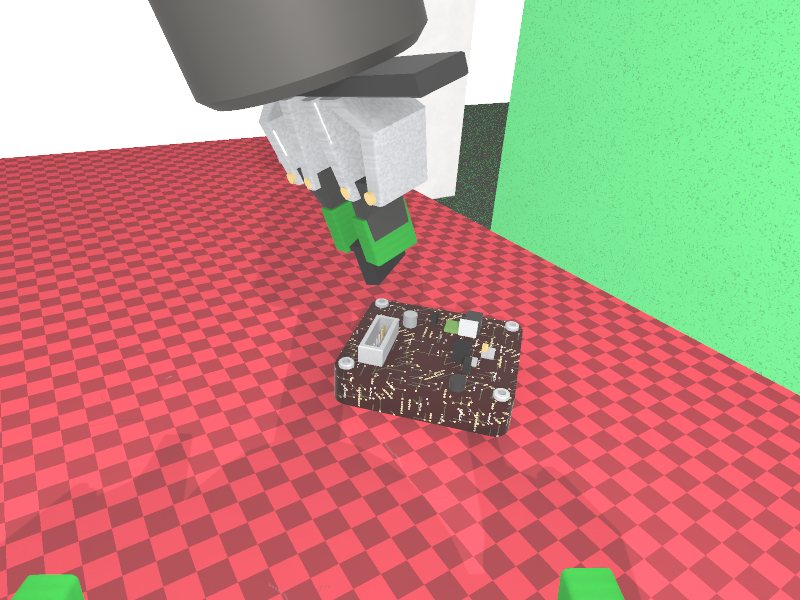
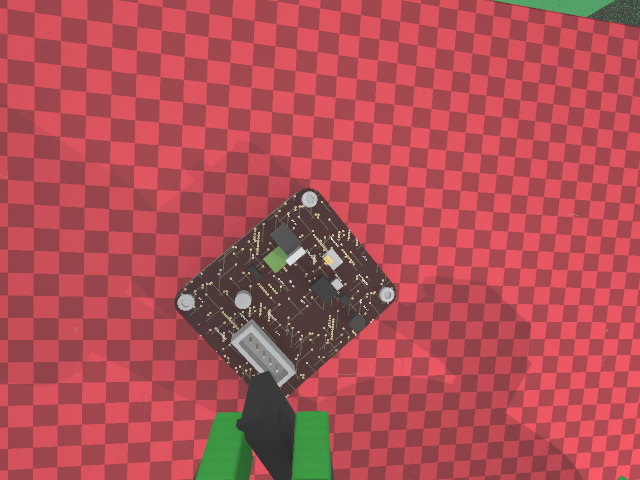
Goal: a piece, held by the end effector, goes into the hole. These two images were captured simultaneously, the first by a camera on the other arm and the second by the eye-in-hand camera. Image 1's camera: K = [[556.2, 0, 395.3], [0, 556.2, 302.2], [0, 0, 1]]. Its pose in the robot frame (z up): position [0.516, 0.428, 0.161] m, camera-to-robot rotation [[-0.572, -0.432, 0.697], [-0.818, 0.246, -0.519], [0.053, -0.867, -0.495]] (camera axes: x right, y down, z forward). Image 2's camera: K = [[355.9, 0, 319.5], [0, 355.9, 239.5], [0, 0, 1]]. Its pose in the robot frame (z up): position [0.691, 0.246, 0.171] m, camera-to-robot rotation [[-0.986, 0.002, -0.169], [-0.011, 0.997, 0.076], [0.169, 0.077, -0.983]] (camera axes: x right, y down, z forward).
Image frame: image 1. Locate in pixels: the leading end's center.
(386, 269)
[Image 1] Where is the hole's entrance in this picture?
(379, 331)
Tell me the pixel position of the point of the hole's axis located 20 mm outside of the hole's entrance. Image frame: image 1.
(381, 292)
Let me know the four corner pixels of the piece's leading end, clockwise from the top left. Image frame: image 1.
(393, 253), (406, 253), (379, 285), (365, 285)
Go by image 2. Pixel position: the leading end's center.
(276, 399)
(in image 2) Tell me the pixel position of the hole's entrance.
(263, 358)
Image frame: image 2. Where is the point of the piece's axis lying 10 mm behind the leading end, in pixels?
(272, 426)
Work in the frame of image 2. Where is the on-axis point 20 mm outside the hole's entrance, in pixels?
(264, 380)
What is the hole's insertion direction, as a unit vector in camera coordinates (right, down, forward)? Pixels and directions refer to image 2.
[-0.17, -0.08, 0.98]
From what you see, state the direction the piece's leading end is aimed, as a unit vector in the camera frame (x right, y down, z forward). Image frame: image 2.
[-0.01, -0.37, 0.93]
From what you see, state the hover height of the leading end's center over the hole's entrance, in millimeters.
32.9 mm
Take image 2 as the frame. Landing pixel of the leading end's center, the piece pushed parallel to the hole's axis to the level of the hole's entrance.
(272, 358)
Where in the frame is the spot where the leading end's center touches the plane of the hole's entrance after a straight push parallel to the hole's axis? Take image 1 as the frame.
(383, 335)
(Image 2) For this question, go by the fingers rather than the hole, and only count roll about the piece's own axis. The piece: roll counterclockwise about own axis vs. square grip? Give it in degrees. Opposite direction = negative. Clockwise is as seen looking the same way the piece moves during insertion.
+23
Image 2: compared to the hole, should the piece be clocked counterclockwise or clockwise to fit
counterclockwise
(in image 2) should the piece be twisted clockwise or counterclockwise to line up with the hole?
counterclockwise
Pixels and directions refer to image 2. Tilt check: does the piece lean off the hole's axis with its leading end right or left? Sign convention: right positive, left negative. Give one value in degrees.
+9
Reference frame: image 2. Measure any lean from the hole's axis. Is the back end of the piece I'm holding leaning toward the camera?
No.
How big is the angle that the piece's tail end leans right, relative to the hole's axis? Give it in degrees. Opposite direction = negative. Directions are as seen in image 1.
-19
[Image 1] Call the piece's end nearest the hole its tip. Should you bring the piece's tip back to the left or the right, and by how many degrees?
The left, 19°
